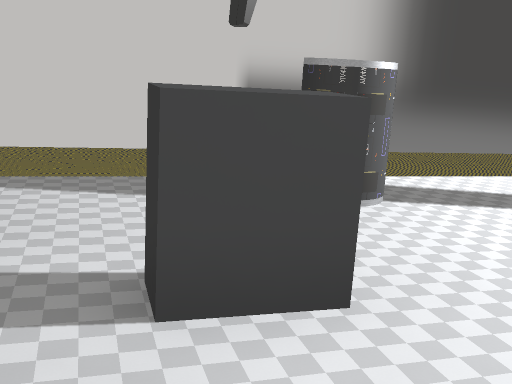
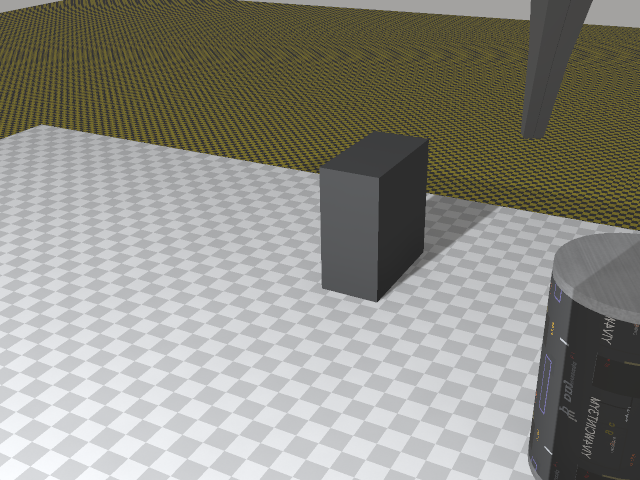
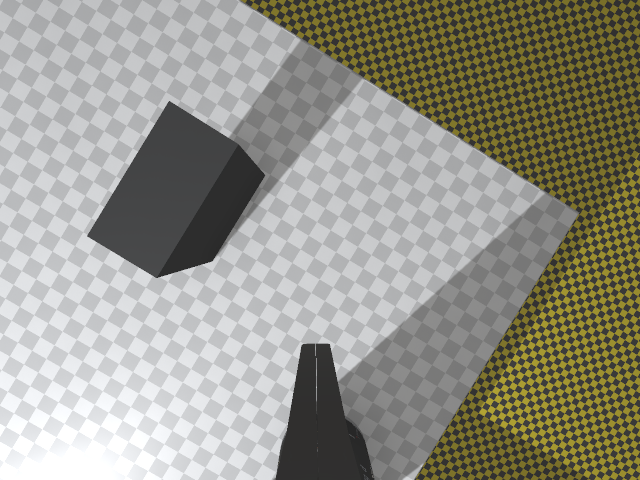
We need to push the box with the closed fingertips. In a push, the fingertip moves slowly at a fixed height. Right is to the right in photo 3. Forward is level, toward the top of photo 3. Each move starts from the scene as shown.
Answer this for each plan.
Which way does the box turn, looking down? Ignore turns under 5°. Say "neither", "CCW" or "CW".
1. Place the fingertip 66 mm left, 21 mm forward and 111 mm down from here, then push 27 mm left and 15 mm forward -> CW
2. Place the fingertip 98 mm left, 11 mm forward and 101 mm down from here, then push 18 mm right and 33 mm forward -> CCW
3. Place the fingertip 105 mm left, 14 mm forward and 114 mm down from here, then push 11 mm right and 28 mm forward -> neither
